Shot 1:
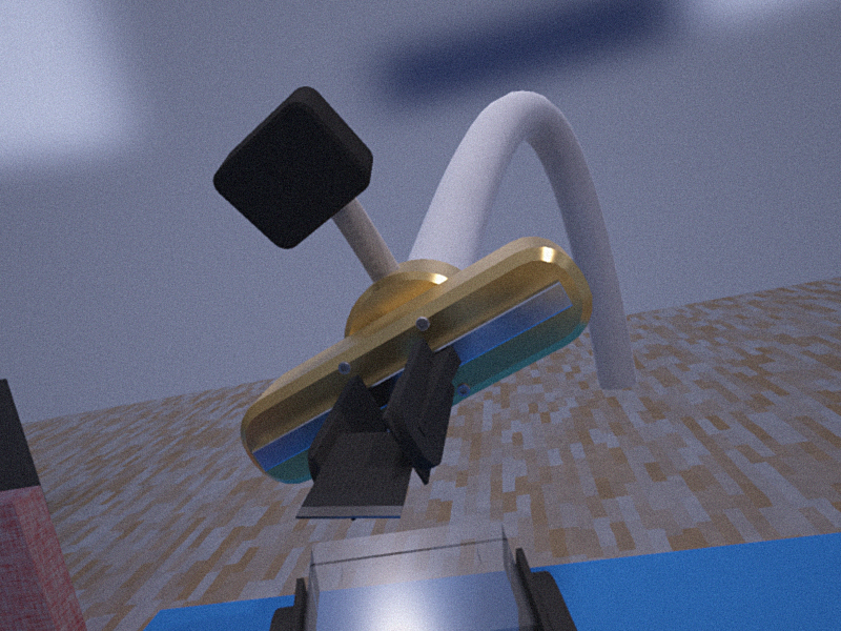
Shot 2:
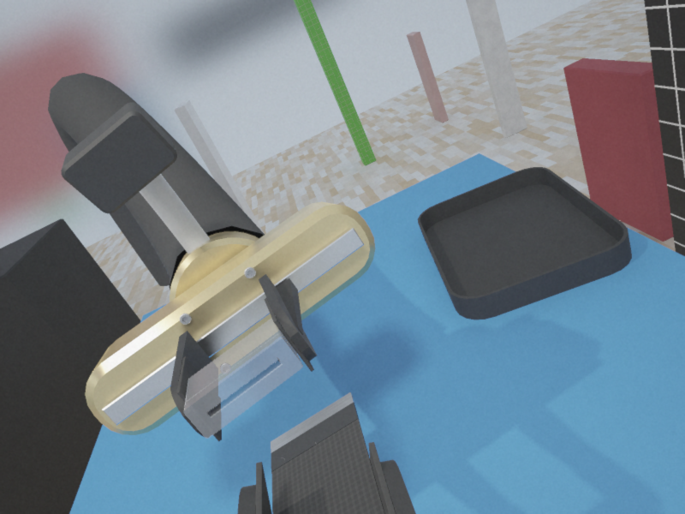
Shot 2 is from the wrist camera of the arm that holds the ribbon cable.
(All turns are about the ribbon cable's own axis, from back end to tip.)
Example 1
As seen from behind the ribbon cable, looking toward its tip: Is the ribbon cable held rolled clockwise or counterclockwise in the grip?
Counterclockwise

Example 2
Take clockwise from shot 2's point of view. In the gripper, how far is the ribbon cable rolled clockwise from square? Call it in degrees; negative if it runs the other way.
-27

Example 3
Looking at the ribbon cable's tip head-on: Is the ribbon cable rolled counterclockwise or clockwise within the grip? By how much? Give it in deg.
Clockwise, 27 degrees

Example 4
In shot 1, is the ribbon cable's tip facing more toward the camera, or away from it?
Toward

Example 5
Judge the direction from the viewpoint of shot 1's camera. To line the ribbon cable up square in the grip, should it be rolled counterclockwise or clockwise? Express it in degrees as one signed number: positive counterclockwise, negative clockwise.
27
